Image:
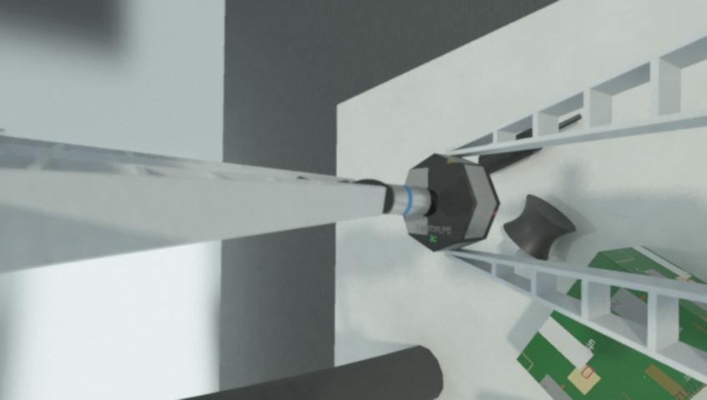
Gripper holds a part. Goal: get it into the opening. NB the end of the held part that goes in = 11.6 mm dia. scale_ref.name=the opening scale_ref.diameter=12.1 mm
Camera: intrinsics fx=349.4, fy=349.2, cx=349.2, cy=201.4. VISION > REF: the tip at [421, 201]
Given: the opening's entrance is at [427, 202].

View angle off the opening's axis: 41.8°

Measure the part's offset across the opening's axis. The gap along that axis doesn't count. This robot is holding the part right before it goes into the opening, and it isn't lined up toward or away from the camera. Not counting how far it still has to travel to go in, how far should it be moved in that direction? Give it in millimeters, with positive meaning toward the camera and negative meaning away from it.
-5.8 mm

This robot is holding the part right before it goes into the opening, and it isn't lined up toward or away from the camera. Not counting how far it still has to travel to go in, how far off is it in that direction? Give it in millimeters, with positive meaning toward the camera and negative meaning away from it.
+5.8 mm

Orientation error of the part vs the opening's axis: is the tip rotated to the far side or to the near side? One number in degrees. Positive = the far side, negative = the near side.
-9.2

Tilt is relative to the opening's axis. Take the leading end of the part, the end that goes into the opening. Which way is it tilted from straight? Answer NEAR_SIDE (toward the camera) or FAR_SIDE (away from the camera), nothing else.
NEAR_SIDE
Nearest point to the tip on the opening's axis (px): [410, 202]
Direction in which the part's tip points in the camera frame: [0.89, 0.05, 0.45]
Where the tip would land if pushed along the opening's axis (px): [437, 201]

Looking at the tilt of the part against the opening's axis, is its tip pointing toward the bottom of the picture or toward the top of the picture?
Down
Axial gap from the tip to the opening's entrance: 9.7 mm

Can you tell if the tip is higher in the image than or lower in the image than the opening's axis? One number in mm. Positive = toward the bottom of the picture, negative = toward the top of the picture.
-0.5
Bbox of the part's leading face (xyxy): [412, 187, 430, 215]
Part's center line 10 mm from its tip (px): [400, 199]
